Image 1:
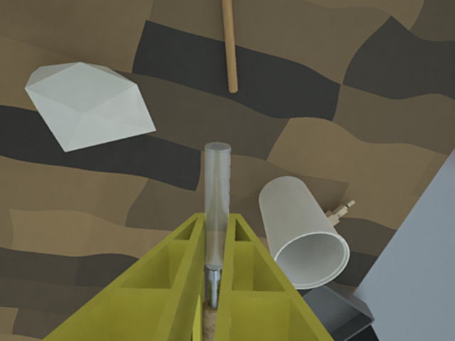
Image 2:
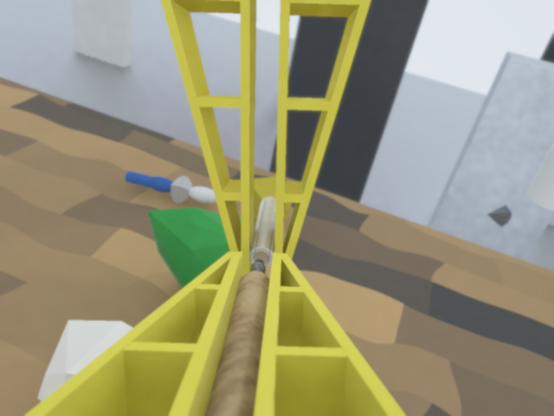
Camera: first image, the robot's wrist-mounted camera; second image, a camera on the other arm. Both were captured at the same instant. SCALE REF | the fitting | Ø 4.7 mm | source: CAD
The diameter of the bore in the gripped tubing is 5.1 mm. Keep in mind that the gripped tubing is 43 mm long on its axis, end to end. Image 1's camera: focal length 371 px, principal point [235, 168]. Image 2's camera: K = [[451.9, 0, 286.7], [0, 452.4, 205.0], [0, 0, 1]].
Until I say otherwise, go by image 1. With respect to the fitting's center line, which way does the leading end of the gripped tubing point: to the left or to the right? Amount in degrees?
left, 1 degree

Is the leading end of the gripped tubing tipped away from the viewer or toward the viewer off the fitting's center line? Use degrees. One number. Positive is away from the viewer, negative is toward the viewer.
7

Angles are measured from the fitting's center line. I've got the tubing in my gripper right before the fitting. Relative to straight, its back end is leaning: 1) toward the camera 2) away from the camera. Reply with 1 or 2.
1

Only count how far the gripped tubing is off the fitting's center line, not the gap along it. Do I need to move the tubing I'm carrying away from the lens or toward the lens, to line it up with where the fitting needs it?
I need to move it away from the lens.

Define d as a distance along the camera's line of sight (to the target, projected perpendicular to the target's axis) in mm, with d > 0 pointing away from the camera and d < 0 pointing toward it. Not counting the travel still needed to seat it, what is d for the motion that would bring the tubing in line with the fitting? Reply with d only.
1

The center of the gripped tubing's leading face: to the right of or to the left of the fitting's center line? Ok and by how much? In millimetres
right, 1 mm
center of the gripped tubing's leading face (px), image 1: [216, 263]
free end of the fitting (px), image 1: [214, 268]
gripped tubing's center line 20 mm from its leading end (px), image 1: [216, 212]
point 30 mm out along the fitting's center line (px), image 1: [214, 186]
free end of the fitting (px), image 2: [258, 264]
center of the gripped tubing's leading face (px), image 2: [261, 258]
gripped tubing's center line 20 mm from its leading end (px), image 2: [266, 230]
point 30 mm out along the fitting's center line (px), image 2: [264, 233]
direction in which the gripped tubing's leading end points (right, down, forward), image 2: [-0.03, 0.38, -0.92]
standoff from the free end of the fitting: 3 mm
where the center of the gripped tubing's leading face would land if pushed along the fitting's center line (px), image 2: [260, 261]
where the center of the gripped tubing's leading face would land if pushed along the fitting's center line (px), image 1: [216, 270]
